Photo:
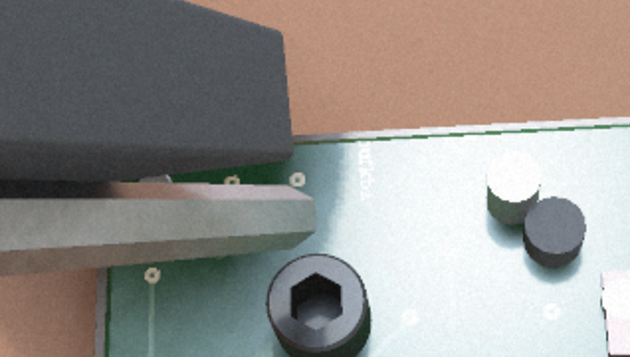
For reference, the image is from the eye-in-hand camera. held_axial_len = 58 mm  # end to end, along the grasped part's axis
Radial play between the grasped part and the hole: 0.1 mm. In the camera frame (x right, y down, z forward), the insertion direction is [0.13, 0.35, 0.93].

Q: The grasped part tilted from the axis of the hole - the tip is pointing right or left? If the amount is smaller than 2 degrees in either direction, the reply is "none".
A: Right

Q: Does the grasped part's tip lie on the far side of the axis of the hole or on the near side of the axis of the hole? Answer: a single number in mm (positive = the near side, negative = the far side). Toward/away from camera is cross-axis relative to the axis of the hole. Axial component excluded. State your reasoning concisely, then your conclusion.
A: Tip at (291, 217), hole at (316, 300)
Gap along the axis ≈ 16.5 mm
Pushed straight in, it lands at (309, 270)
Its miss has a component of 30.9 px to the far side
Scale that way ≈ 9.43 px/mm
Offset = 30.9 / 9.43 = 3.3 mm
=> -3.3

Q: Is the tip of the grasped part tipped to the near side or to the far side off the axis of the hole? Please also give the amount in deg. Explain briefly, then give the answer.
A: Tip at (291, 217)
30 mm back along its center line: (141, 222)
If it were straight, that would be at (243, 79)
The difference has a component of 85.9 px to the near side
At about 12.81 px/mm, that's 85.9 / 12.81 = 6.7 mm
Its back end leans asin(6.7 / 30) = 13° that way, so its tip points to the far side
=> Far side, 13 degrees
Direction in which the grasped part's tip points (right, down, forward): [0.37, 0.01, 0.93]
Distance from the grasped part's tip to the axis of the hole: 3.3 mm
